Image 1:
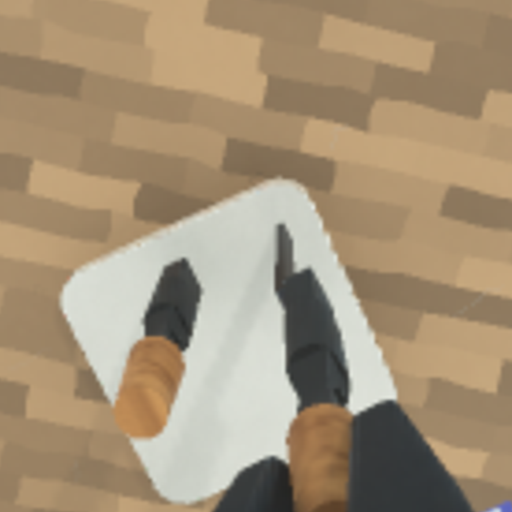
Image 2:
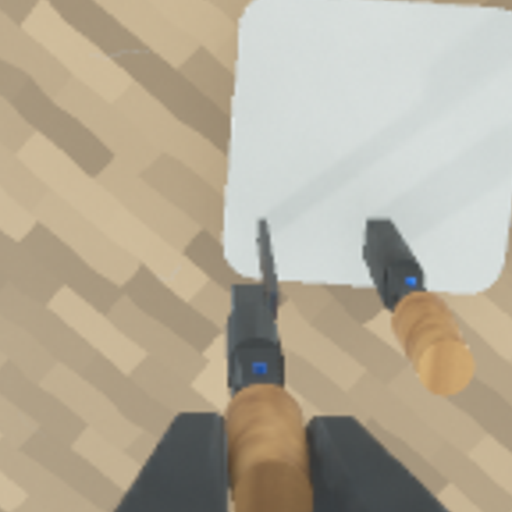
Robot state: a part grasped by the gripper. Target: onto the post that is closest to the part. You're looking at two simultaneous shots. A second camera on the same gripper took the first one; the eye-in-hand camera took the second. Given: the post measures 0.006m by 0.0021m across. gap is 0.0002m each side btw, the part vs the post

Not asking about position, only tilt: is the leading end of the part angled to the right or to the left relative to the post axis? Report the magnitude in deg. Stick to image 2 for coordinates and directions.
Left, 1°

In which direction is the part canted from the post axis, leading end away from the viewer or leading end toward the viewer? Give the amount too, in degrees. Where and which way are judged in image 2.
Away, 3°

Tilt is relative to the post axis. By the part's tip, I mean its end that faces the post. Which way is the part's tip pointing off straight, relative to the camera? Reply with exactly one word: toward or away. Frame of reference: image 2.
away

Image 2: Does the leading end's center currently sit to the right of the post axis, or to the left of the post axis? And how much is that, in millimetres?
Left, 5.2 mm

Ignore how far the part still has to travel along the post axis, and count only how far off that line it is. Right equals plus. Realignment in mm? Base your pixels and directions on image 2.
5.2 mm
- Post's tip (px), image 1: (285, 303)
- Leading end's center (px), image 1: (307, 294)
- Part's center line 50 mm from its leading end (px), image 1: (320, 394)
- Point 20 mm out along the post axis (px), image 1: (285, 333)
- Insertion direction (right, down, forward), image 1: [0.01, -0.26, 0.96]
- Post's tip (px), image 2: (273, 306)
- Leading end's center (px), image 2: (247, 309)
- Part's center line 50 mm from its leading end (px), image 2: (257, 387)
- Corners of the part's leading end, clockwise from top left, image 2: (231, 283), (264, 284), (263, 334), (230, 333)
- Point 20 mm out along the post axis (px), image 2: (278, 338)
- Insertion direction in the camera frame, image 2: [0.01, -0.26, 0.96]
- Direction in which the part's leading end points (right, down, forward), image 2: [0.00, -0.21, 0.98]
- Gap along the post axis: 2.0 mm
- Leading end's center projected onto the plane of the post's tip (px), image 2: (247, 306)
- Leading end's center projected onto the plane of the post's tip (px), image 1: (307, 291)

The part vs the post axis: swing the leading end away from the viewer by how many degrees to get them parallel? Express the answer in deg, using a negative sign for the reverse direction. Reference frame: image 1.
3

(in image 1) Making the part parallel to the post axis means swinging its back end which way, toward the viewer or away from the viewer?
Toward
